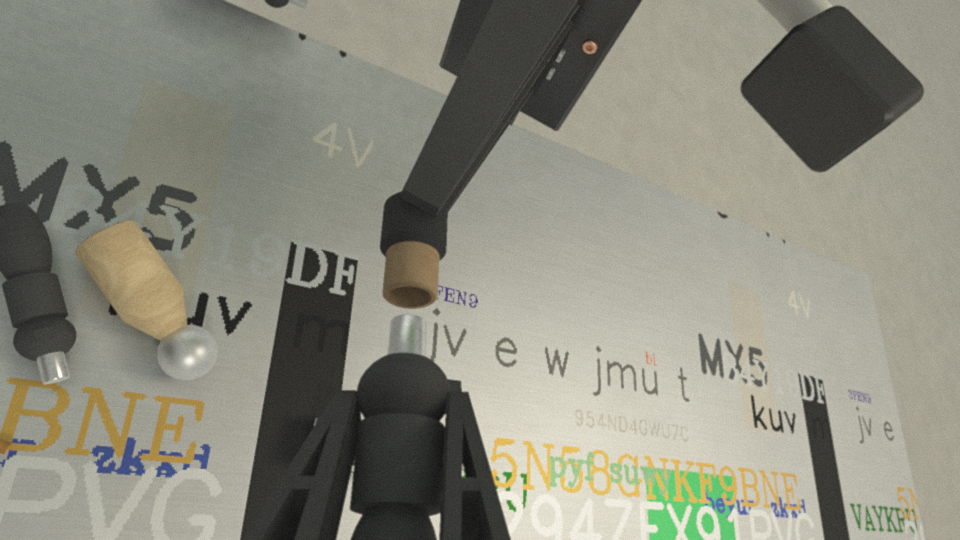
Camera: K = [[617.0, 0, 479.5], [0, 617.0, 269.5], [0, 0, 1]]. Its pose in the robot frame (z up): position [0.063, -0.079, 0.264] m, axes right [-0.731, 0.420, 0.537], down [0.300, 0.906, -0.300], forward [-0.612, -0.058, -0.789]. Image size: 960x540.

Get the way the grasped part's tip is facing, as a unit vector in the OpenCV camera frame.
[0.00, -0.86, 0.51]
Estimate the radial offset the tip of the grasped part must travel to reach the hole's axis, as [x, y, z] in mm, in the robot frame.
[0.6, -0.8, 1.7]
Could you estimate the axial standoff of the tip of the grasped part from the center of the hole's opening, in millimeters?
4.9
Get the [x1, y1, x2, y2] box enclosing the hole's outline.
[388, 286, 431, 307]
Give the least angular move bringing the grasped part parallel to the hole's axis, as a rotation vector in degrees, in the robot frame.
[0, 0, 0]
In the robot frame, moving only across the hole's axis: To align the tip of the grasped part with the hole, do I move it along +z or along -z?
+z
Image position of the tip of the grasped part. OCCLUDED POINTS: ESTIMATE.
(409, 322)
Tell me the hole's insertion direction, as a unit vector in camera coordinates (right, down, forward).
[0.00, -0.86, 0.51]
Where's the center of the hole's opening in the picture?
(410, 297)
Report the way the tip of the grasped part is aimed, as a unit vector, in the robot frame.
[-0.57, -0.81, -0.15]
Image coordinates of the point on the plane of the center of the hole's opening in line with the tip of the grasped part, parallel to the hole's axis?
(410, 301)
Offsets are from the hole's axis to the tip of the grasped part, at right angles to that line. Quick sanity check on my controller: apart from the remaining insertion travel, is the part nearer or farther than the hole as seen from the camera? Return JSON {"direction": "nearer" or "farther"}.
{"direction": "farther"}
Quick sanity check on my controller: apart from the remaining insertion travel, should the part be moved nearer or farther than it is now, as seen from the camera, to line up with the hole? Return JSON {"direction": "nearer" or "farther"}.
{"direction": "nearer"}
